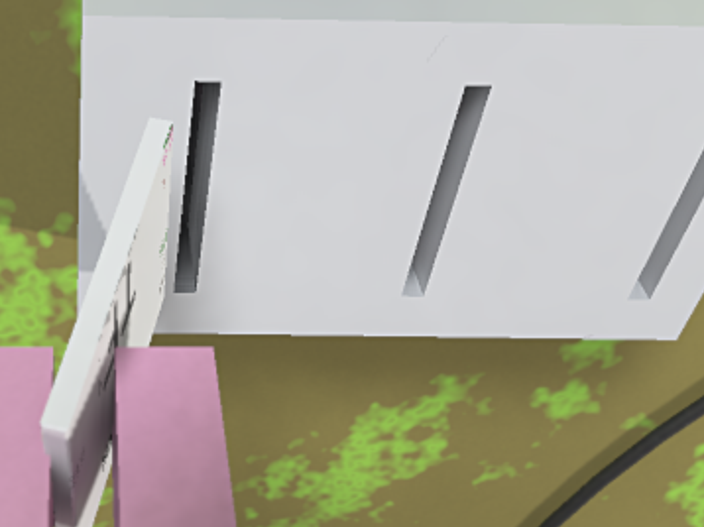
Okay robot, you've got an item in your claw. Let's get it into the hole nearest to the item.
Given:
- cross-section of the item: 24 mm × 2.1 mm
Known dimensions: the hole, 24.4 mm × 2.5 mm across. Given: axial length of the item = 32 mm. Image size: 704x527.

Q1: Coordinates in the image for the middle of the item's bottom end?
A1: (158, 214)

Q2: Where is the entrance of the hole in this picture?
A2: (195, 196)

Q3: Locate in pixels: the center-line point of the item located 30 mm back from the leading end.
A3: (69, 482)

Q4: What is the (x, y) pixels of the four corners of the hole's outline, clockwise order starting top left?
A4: (194, 81), (221, 81), (195, 293), (173, 293)

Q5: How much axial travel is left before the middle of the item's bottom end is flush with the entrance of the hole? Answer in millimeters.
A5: 5.3 mm

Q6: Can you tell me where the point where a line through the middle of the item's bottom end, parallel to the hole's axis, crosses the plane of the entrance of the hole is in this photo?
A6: (155, 184)

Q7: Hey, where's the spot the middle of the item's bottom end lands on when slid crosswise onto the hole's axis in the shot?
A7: (199, 227)

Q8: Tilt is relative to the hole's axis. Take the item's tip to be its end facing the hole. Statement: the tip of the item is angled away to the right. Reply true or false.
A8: true

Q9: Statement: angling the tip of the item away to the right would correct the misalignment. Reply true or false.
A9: false

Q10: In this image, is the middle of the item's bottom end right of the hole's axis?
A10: no

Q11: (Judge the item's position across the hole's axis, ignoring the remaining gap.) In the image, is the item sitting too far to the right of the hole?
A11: No

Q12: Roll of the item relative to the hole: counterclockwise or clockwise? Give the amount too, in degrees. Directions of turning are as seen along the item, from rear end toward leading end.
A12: counterclockwise, 1 degree

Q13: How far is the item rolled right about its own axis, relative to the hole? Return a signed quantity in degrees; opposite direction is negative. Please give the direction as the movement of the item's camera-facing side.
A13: -1

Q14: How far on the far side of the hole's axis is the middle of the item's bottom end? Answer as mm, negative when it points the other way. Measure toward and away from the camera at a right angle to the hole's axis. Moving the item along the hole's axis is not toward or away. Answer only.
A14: -2.0

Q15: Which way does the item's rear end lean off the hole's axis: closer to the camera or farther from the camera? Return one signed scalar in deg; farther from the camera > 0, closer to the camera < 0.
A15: 12

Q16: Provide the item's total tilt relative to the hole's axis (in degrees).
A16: 21 degrees
